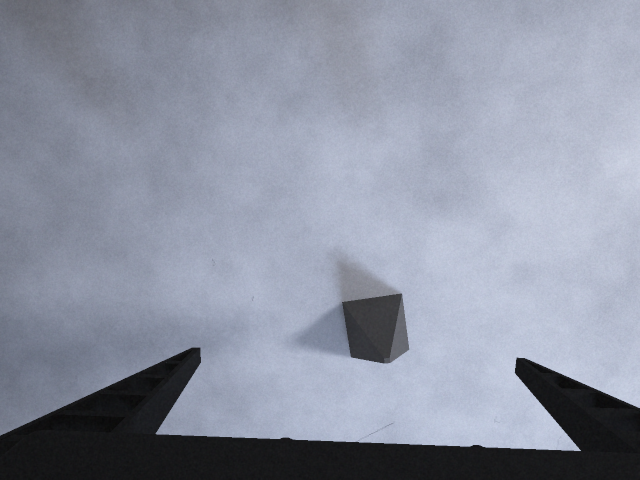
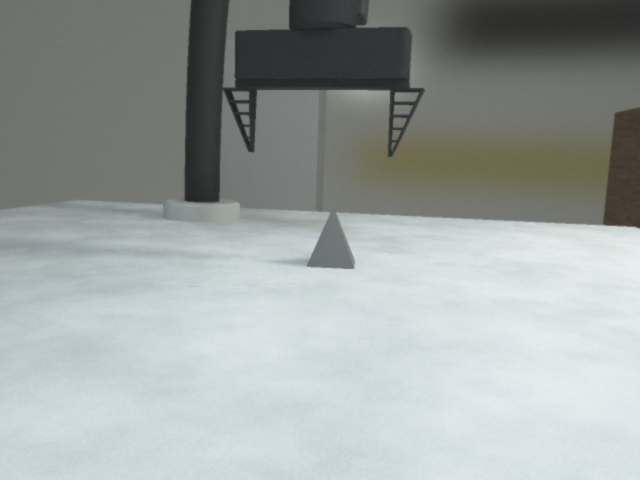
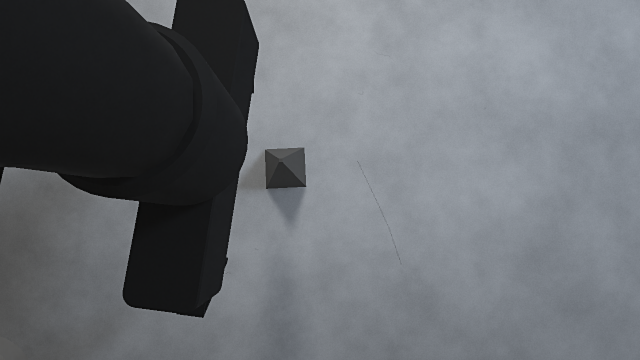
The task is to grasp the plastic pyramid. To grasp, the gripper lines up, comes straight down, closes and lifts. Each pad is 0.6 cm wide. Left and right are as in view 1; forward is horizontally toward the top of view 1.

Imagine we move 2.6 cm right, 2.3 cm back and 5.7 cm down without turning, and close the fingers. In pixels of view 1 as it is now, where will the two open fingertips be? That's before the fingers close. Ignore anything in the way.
[293, 343] and [503, 349]

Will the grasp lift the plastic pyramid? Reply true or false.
true

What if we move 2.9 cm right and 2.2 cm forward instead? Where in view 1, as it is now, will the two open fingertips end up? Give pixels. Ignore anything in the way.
[282, 294] and [612, 303]

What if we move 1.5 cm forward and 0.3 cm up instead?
[194, 316] and [525, 325]

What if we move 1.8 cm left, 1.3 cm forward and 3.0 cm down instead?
[184, 290] and [436, 297]

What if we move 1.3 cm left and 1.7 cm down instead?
[184, 332] and [457, 341]

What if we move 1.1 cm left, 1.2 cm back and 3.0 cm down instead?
[202, 345] and [449, 353]
